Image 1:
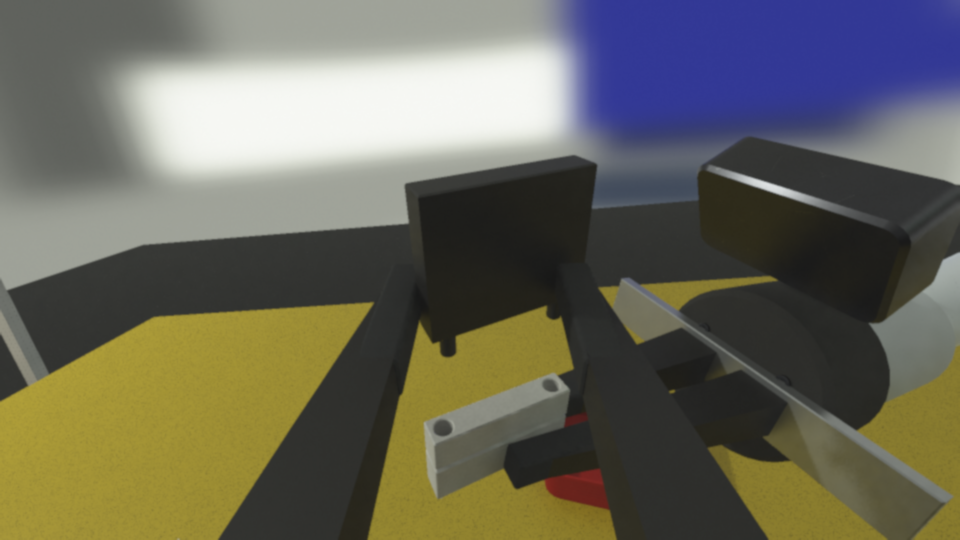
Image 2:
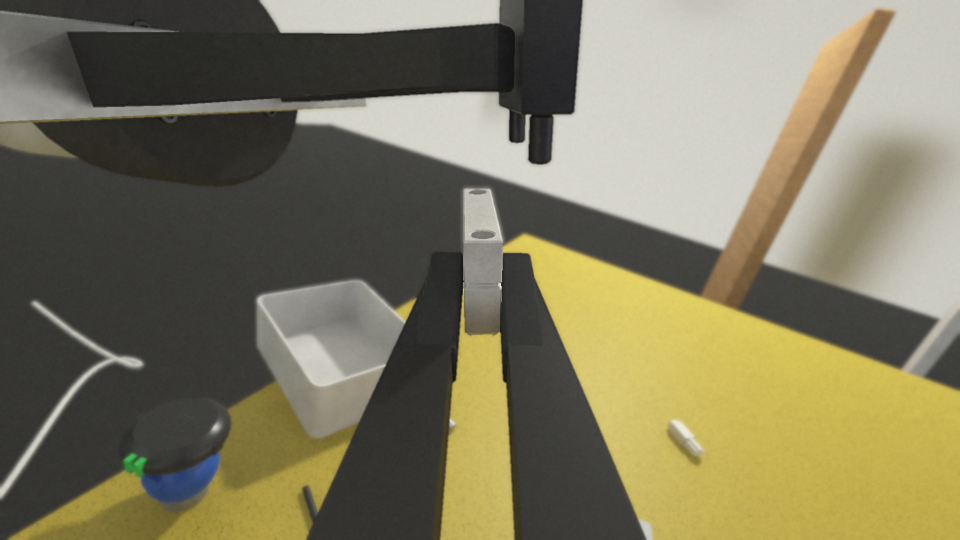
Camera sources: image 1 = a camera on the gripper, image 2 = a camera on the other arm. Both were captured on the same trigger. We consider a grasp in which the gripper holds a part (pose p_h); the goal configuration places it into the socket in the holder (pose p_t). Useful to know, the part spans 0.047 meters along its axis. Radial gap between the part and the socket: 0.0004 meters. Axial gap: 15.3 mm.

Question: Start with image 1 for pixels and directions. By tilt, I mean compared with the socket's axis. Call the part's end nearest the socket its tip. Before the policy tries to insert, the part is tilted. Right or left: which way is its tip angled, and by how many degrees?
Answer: Right, 2 degrees
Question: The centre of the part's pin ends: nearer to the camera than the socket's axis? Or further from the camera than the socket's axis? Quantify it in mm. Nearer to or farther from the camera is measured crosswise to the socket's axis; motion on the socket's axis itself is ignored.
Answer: 11.7 mm further
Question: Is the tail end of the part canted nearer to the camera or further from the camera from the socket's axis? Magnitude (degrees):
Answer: 2° nearer
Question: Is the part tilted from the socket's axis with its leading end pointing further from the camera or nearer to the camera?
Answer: further
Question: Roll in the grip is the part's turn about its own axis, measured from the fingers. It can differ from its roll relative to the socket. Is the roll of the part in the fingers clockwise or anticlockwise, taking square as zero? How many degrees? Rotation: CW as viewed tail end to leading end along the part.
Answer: 28° anticlockwise
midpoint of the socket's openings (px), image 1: [500, 404]
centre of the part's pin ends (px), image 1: [503, 333]
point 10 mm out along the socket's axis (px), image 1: [502, 377]
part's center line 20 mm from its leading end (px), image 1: [504, 273]
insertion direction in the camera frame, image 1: [-0.02, 0.88, 0.48]
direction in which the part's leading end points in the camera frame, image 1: [0.01, 0.86, 0.51]
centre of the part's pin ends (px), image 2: [526, 151]
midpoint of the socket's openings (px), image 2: [479, 209]
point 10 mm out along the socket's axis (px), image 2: [479, 169]
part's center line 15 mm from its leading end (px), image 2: [528, 76]
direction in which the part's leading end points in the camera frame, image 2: [0.00, 0.92, 0.39]
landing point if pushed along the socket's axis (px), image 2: [522, 217]
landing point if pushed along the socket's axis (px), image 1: [501, 374]
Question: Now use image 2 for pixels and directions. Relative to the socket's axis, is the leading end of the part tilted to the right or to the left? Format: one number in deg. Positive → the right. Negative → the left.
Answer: 1
